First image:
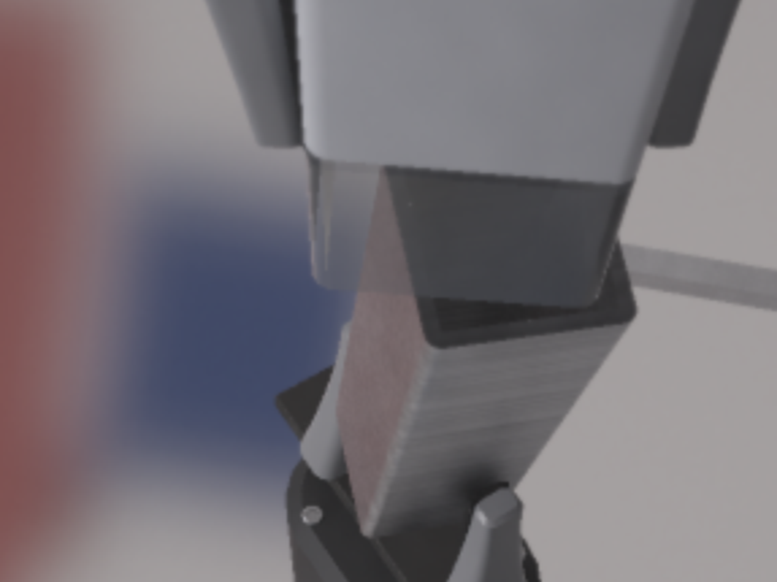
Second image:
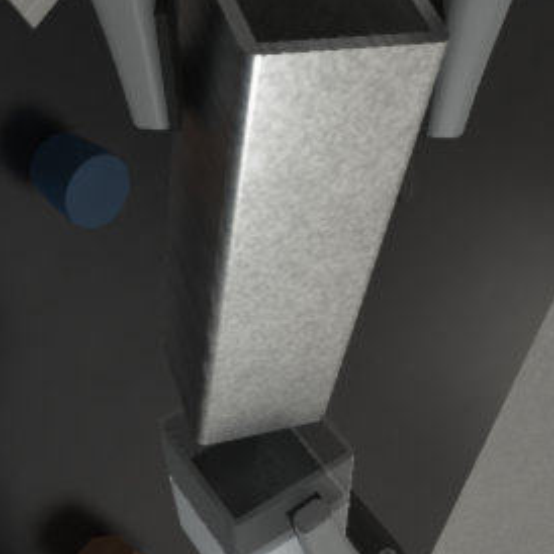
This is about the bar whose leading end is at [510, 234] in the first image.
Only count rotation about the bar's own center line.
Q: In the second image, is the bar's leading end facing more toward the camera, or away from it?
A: Away

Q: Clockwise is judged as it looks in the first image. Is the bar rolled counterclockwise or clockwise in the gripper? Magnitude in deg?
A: Clockwise, 20.8°

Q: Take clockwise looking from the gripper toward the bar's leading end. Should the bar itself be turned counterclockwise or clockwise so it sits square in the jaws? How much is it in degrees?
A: Clockwise, 20.8°
